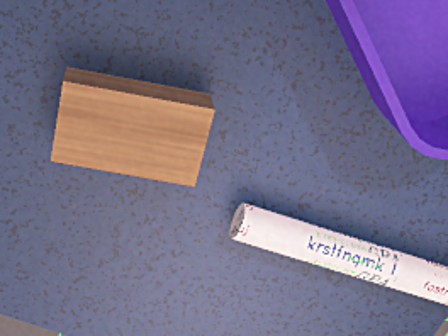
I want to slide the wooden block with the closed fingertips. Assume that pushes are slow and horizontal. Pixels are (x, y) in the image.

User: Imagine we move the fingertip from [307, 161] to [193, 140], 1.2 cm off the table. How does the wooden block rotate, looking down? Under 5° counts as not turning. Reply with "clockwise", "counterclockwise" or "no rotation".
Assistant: no rotation
